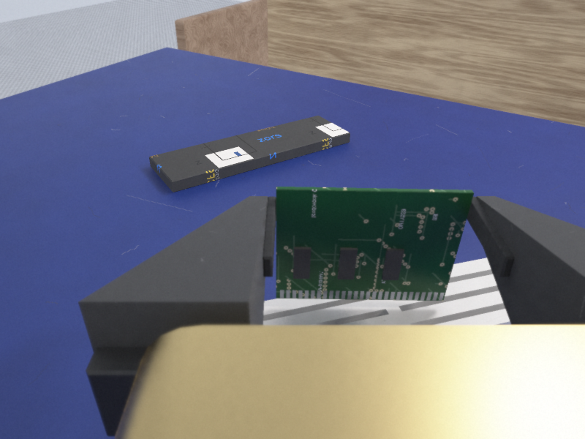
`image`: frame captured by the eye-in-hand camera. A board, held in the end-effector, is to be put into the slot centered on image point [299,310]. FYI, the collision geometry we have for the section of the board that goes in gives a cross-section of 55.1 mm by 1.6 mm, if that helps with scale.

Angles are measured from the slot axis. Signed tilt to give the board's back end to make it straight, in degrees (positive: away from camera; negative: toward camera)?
+2°

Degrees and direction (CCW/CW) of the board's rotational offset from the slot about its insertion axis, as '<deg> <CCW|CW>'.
16 CW

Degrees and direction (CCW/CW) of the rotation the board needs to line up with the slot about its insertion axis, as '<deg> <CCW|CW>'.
16 CCW

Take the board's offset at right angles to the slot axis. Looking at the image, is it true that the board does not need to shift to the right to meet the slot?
Yes

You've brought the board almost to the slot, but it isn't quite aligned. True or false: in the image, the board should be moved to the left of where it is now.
True

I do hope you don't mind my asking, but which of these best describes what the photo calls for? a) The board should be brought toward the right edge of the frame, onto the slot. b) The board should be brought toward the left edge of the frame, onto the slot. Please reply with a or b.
b

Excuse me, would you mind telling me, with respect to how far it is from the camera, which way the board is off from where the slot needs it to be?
Too far from the camera

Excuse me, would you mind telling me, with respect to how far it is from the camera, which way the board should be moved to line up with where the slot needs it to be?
Nearer the camera
